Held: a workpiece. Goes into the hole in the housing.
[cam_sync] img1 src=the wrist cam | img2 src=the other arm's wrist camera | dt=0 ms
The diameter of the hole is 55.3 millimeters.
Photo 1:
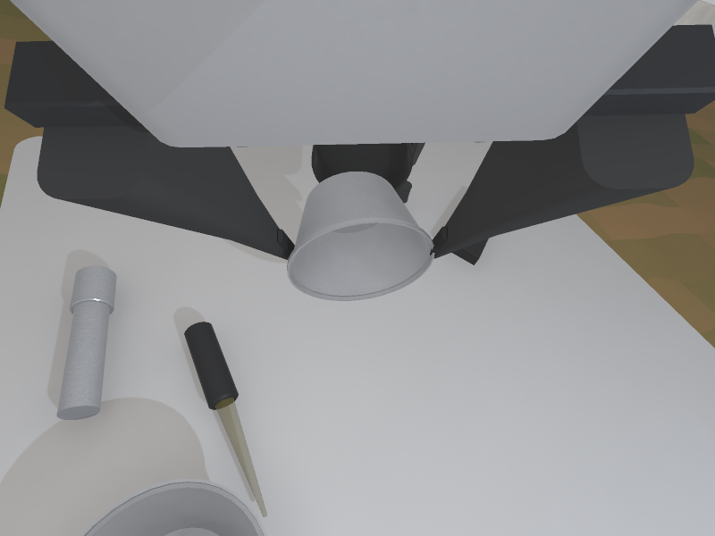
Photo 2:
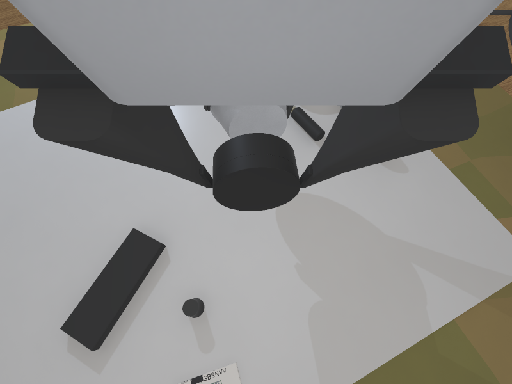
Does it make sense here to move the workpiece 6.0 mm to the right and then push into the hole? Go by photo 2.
Not yet. That move goes the wrong way. Tilt the workpiece's back end 9 deg to the right and 3 deg toward the viewer, pivoting on its leading end. Move the workpiece 6.0 mm to the left. Then guide it straight in.
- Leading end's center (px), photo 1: (351, 205)
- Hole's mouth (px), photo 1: (362, 164)
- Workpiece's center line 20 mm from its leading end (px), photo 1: (356, 235)
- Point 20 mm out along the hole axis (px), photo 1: (362, 187)
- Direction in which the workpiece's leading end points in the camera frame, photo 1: [-0.14, -0.85, 0.51]
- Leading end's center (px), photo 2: (258, 128)
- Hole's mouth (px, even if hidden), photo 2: (254, 161)
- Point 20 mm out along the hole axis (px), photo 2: (252, 140)
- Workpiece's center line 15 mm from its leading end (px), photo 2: (254, 115)
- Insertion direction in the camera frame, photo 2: [0.08, 0.87, -0.49]
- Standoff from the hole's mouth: 33.3 mm
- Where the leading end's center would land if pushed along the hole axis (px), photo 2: (262, 161)
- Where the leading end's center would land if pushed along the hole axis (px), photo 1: (351, 165)
